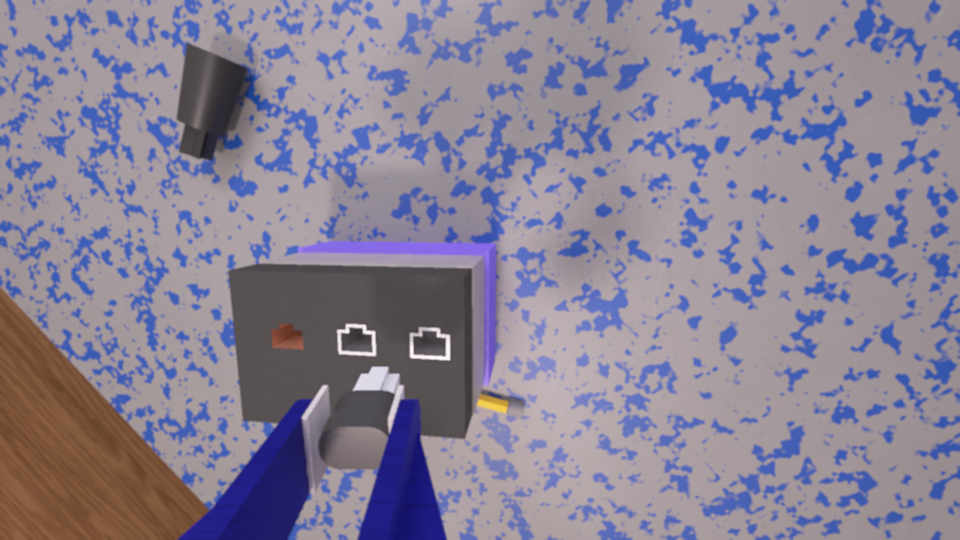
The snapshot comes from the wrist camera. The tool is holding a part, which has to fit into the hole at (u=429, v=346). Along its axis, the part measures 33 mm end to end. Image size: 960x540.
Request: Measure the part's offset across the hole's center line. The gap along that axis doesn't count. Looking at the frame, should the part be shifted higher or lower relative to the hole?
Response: Higher
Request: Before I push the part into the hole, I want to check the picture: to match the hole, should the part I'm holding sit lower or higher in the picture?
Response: higher
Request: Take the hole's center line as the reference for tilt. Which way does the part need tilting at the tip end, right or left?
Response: Right
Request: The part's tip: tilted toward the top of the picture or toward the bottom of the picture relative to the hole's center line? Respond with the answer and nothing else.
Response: up
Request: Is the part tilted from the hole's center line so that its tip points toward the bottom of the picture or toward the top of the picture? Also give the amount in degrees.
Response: 4° up
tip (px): (381,383)
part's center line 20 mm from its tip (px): (366,419)
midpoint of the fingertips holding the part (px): (365,419)
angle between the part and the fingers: 0°
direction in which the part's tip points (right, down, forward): [0.00, -0.24, 0.97]
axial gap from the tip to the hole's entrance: 20.3 mm
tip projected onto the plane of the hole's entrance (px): (401,359)
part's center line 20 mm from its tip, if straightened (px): (354,413)
